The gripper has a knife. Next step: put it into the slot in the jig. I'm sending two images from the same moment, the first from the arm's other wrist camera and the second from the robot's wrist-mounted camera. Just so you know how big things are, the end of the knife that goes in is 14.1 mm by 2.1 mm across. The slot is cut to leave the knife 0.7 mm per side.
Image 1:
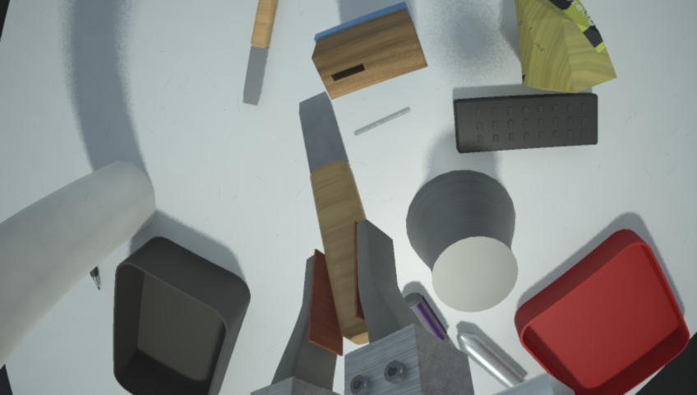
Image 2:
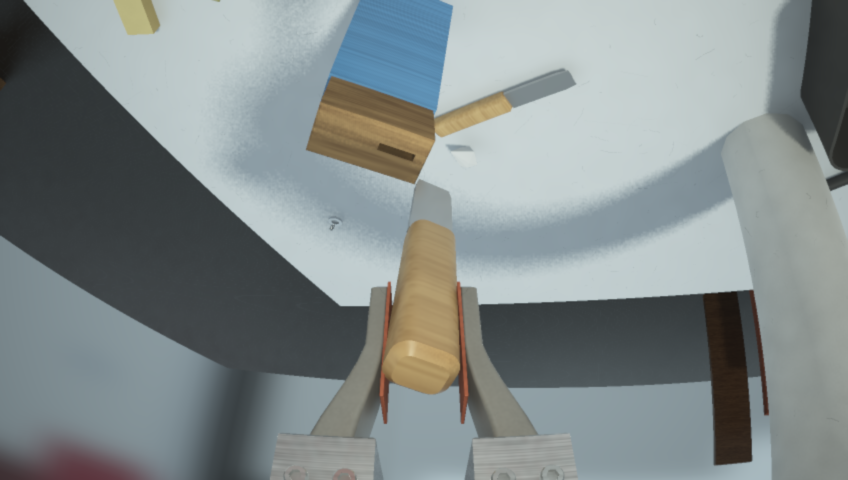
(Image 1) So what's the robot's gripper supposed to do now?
Swing the knife's back end 13.7° left and 6.7° closer to the camera, pivoting on its tip. Shift the knife 1.4 cm right and 0.8 cm closer to the camera. Then slide it straight in.
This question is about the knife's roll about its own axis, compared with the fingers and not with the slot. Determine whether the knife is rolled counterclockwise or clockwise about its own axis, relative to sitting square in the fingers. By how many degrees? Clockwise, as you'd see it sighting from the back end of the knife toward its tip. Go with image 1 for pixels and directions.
clockwise, 23.3°
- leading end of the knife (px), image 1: [312, 97]
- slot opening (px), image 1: [348, 72]
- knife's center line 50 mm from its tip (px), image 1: [332, 179]
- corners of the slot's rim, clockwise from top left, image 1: [331, 75], [362, 63], [365, 70], [334, 81]
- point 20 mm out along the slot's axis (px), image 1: [347, 90]
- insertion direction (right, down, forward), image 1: [0.02, -0.64, 0.77]
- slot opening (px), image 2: [396, 152]
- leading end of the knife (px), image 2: [433, 186]
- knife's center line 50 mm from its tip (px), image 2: [429, 243]
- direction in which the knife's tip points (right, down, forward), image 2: [0.04, -0.43, 0.90]
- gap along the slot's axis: 1.5 cm
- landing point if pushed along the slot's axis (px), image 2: [432, 165]
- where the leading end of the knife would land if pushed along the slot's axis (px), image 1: [315, 83]
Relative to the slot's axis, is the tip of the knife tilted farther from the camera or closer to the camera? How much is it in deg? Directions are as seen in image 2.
farther, 14.9°
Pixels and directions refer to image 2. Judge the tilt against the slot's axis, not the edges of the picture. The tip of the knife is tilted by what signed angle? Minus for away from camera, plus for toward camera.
-14.9°
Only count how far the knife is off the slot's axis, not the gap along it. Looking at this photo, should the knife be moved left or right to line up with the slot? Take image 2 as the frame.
It should be moved left.
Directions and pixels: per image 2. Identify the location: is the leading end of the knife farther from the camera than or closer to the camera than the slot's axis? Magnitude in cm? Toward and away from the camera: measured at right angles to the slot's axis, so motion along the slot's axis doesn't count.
farther, 0.6 cm
